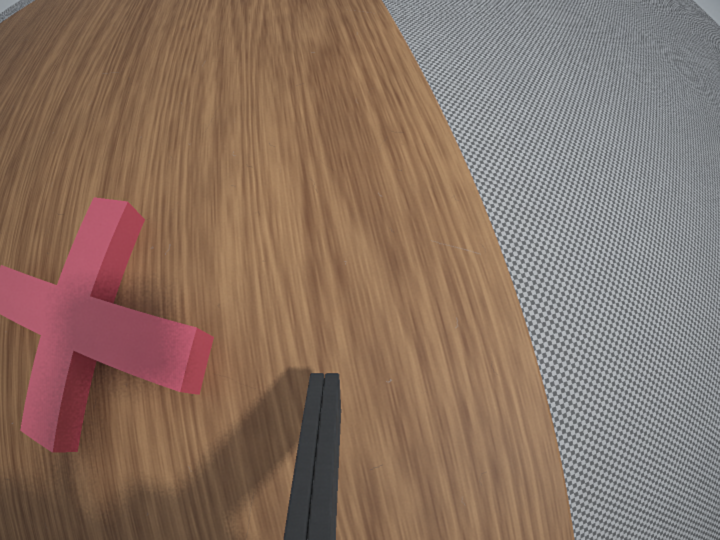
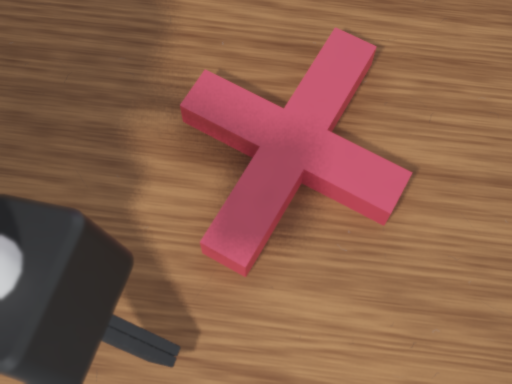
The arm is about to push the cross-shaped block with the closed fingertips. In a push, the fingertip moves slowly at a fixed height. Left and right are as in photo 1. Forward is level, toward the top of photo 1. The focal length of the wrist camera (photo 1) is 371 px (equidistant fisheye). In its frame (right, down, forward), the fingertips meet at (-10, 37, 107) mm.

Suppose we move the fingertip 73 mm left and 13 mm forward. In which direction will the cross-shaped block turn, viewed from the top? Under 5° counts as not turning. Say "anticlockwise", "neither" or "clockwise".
neither
